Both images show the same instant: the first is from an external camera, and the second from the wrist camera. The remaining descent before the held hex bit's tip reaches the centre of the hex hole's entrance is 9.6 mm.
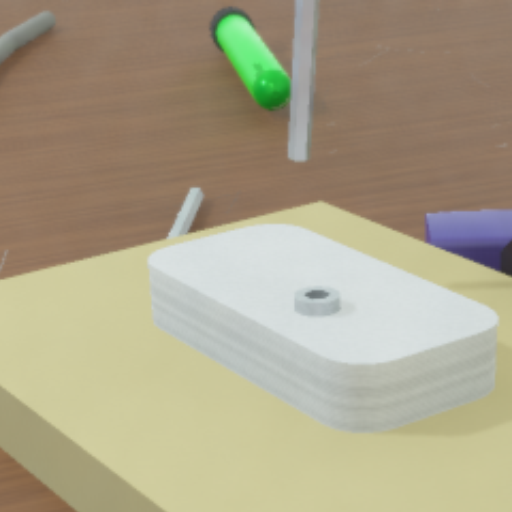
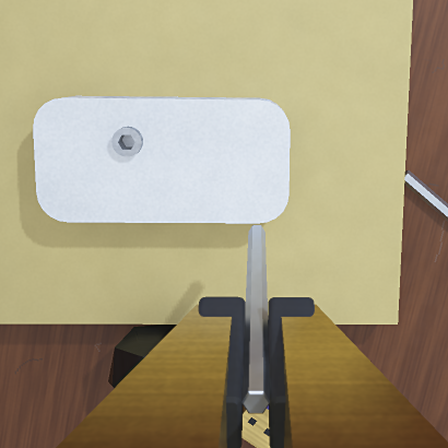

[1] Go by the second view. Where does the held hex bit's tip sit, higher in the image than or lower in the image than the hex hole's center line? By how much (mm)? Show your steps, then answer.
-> Leading end at (256, 231), hex hole at (126, 142)
Gap along the axis ≈ 9.6 mm
Pushed straight in, it lands at (256, 220)
Its miss has a component of 78.9 px down in the image
Scale that way ≈ 4.38 px/mm
Offset = 78.9 / 4.38 = 18.0 mm
Final answer: lower, 18.0 mm

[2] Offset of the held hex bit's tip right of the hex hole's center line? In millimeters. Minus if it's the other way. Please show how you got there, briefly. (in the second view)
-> Leading end at (256, 231), hex hole at (126, 142)
Gap along the axis ≈ 9.6 mm
Pushed straight in, it lands at (256, 220)
Its miss has a component of 128.7 px right
Scale that way ≈ 4.47 px/mm
Offset = 128.7 / 4.47 = 28.8 mm
Final answer: +28.8

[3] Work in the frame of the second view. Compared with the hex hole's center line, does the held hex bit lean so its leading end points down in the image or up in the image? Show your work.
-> Leading end at (256, 231)
50 mm back along its center line: (256, 364)
If it were straight, that would be at (256, 330)
The difference has a component of 34.8 px down in the image
At about 7.05 px/mm, that's 34.8 / 7.05 = 4.9 mm
Its back end leans asin(4.9 / 50) = 6° that way, so its leading end points up in the image
Final answer: up
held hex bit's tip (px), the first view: (298, 159)
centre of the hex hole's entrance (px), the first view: (317, 294)
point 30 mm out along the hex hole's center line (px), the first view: (312, 77)
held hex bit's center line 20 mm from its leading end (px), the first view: (306, 27)
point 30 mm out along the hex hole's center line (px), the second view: (90, 163)
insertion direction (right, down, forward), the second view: [-0.03, -0.16, 0.99]
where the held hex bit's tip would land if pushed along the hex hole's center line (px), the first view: (300, 218)
